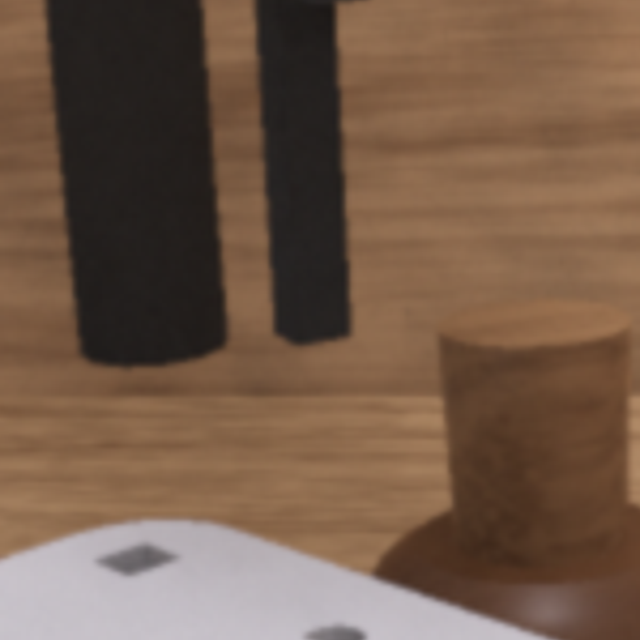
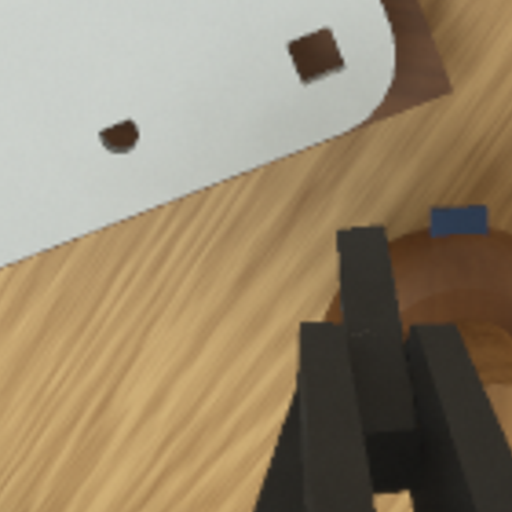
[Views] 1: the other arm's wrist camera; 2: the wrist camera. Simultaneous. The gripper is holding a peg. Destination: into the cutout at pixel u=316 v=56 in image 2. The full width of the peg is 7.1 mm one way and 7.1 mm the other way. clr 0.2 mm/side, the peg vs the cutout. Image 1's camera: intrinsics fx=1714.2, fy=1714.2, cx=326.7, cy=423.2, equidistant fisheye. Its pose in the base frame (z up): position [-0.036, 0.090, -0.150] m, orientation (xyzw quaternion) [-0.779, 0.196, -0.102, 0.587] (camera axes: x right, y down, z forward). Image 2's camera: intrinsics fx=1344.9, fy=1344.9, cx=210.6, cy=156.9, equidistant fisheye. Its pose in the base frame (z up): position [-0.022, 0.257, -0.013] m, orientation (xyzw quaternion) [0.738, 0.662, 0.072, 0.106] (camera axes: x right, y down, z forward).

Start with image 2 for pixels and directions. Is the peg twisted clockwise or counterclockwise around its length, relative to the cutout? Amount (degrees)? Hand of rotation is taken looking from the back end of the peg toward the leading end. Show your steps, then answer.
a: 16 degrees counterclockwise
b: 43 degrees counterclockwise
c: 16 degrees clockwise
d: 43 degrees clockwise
Across its leading end, its midline runs from [338, 252] to [386, 247]
Matched to the cutout, that would run from [339, 258] to [385, 241]
So it's rolled about 16° clockwise
Answer: c

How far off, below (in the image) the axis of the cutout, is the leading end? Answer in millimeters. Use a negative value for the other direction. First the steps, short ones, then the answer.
Leading end at [362, 249], cutout at [316, 56]
Gap along the axis ≈ 20.9 mm
Pushed straight in, it lands at [352, 208]
Its miss has a component of 152.1 px down in the image
Scale that way ≈ 6.21 px/mm
Offset = 152.1 / 6.21 = 24.5 mm
Answer: 24.5

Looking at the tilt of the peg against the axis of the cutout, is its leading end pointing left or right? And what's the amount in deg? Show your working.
Leading end at [362, 249]
50 mm back along its center line: [379, 397]
If it were straight, that would be at [395, 394]
The difference has a component of 15.9 px left
At about 9.08 px/mm, that's 15.9 / 9.08 = 1.8 mm
Its back end leans asin(1.8 / 50) = 2° that way, so its leading end points right
Answer: Right, 2 degrees

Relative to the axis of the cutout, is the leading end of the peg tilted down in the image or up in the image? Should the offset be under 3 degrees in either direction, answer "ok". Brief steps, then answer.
Leading end at [362, 249]
50 mm back along its center line: [379, 397]
If it were straight, that would be at [395, 394]
The difference has a component of 3.5 px down in the image
At about 8.29 px/mm, that's 3.5 / 8.29 = 0.4 mm
Its back end leans asin(0.4 / 50) = 0° that way
Answer: ok

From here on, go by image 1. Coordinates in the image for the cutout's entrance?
[136, 559]

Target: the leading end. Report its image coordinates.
[312, 335]

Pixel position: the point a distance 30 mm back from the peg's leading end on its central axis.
[298, 76]

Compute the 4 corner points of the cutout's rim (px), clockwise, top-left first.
[91, 561], [144, 542], [183, 557], [129, 577]

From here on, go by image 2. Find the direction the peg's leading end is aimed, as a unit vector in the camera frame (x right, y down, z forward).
[0.07, -0.26, 0.96]

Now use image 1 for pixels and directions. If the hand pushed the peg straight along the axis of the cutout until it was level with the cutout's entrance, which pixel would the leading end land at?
[325, 505]
